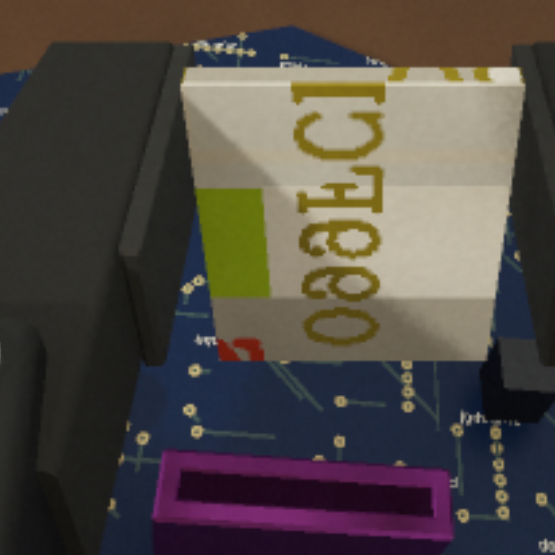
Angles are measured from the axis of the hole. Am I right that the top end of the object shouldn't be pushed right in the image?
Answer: No
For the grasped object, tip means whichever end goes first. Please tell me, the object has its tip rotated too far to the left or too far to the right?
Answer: Too far to the right.
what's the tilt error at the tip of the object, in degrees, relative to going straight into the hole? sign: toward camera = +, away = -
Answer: +6.8°
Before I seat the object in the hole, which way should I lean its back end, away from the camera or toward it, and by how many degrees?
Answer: Toward the camera, by 6.8 degrees.
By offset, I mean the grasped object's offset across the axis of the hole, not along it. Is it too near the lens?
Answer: No
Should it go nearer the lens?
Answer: Yes
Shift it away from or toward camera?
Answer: Toward
